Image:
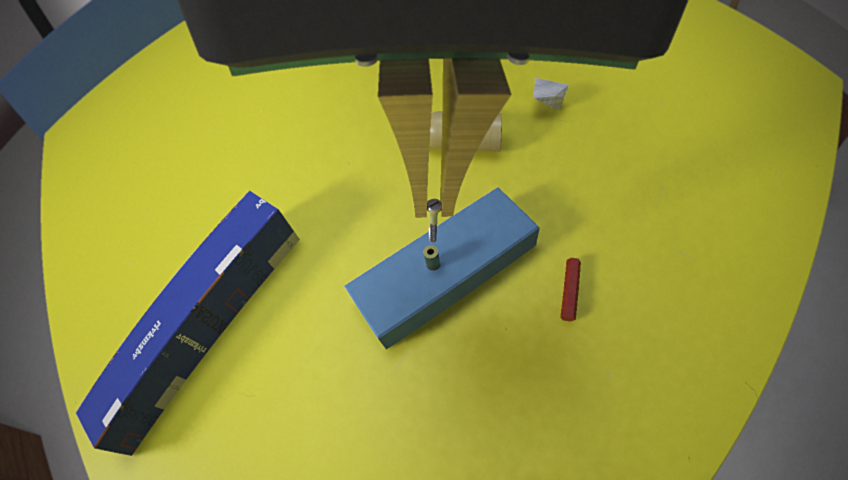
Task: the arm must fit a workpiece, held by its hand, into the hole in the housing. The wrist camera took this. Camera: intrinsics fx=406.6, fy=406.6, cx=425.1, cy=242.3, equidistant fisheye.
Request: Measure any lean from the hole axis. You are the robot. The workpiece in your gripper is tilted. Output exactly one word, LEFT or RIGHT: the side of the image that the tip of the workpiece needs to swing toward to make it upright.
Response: RIGHT

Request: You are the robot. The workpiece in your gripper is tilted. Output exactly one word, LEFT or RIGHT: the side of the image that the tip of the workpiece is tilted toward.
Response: LEFT

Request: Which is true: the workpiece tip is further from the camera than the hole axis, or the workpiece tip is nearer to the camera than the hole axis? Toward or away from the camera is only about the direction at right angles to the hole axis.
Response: Nearer

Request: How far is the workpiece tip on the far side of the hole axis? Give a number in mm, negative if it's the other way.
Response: -8
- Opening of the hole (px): (430, 251)
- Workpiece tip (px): (432, 240)
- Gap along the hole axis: 23 mm
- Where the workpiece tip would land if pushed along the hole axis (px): (438, 265)
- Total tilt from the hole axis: 7°
